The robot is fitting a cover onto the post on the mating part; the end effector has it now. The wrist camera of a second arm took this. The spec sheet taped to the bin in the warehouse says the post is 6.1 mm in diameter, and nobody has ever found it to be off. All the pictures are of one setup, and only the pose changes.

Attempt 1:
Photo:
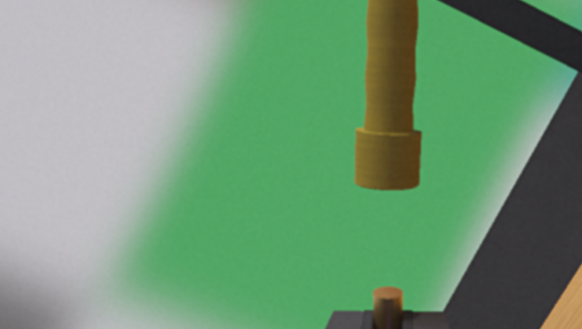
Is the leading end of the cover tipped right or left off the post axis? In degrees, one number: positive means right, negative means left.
-2

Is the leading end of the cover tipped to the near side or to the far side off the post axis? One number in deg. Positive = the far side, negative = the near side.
-3

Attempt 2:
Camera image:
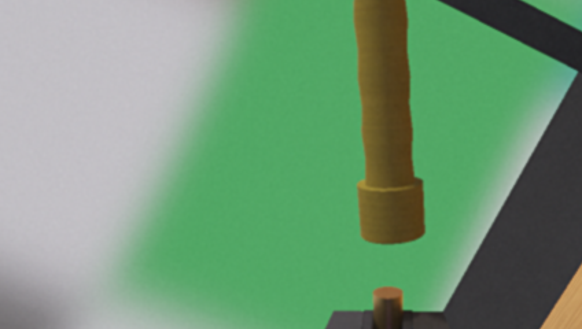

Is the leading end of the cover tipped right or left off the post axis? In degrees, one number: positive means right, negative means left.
3

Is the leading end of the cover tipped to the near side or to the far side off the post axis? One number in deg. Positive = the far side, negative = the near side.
0

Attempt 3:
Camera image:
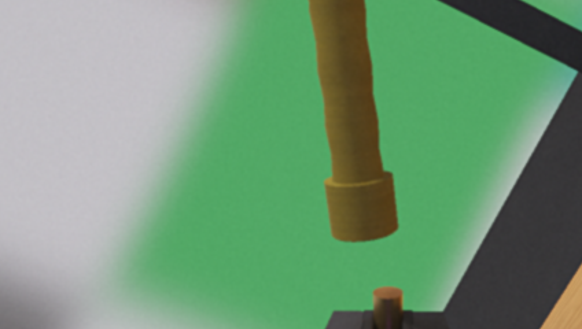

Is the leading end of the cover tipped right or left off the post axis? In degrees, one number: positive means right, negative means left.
6

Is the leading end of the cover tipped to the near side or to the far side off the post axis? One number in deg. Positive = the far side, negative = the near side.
-1

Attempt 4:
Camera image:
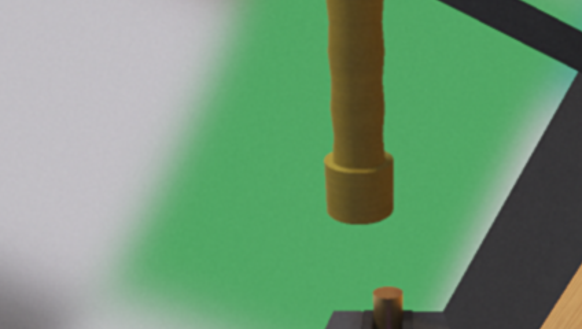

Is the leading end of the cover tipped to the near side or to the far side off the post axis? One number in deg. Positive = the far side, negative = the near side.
10

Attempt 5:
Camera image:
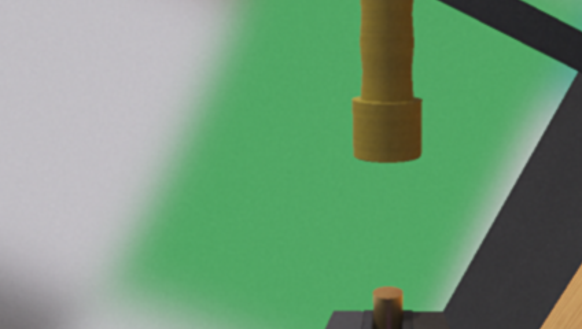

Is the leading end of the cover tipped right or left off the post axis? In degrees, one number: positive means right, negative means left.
0

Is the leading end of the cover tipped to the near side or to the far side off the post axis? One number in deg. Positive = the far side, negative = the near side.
0

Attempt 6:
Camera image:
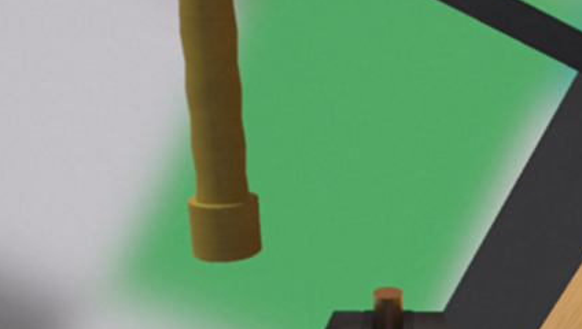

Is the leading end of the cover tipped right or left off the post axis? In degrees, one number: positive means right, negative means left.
0

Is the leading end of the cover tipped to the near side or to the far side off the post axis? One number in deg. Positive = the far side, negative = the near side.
-1

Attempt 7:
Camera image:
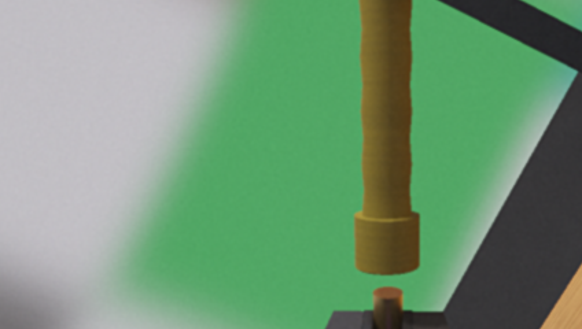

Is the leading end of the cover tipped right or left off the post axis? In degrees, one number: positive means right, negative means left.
0

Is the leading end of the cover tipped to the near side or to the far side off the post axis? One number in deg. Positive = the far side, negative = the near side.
-6

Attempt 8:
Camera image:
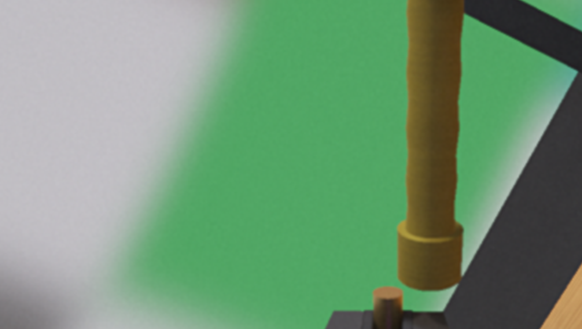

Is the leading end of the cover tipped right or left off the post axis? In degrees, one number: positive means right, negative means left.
0

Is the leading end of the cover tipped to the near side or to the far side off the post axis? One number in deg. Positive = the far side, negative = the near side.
6
